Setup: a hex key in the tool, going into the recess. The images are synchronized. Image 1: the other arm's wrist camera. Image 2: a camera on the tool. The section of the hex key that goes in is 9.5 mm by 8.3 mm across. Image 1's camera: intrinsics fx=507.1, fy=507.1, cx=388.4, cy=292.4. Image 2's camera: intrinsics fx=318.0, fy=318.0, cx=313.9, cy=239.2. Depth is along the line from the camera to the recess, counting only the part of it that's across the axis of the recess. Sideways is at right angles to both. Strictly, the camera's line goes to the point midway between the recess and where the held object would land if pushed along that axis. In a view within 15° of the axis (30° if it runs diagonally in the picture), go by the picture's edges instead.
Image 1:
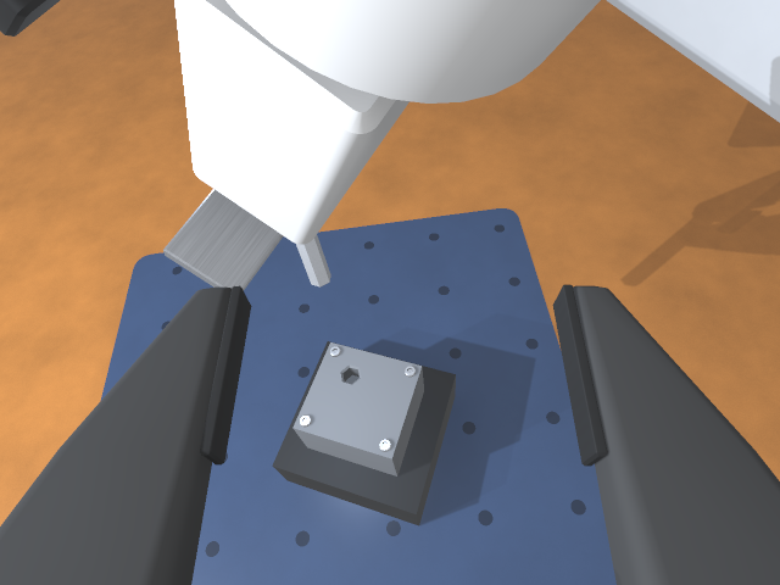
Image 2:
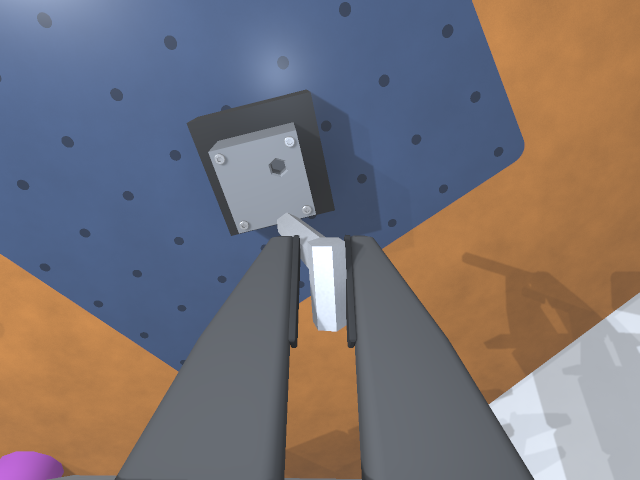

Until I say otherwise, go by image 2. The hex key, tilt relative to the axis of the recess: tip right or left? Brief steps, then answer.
Tip at (287, 224)
50 mm back along its center line: (327, 261)
If it were straight, that would be at (292, 306)
The difference has a component of 36.1 px right
At about 4.01 px/mm, that's 36.1 / 4.01 = 9.0 mm
Its rear end leans asin(9.0 / 50) = 10° that way, so its tip points left
Final answer: left
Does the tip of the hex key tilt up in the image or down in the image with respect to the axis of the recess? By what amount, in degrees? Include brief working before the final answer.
Tip at (287, 224)
50 mm back along its center line: (327, 261)
If it were straight, that would be at (292, 306)
The difference has a component of 38.2 px up in the image
At about 3.29 px/mm, that's 38.2 / 3.29 = 11.6 mm
Its rear end leans asin(11.6 / 50) = 13° that way, so its tip points down in the image
Final answer: 13° down
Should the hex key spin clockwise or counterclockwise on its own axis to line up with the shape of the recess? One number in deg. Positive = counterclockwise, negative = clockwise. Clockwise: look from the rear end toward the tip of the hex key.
11
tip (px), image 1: (321, 281)
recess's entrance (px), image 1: (350, 374)
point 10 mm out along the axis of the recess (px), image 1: (348, 367)
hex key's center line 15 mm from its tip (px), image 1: (311, 253)
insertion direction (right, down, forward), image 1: [0.10, 0.56, 0.82]
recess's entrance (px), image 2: (278, 167)
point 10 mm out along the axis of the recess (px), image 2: (278, 171)
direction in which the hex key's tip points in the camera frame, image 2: [-0.28, -0.23, 0.93]
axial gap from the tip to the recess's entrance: 88.3 mm
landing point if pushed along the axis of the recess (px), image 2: (283, 165)
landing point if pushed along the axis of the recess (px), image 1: (352, 368)
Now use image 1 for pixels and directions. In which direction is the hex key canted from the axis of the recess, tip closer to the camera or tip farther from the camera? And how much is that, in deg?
17° closer
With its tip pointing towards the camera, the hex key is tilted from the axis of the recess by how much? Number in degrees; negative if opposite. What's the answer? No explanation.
17
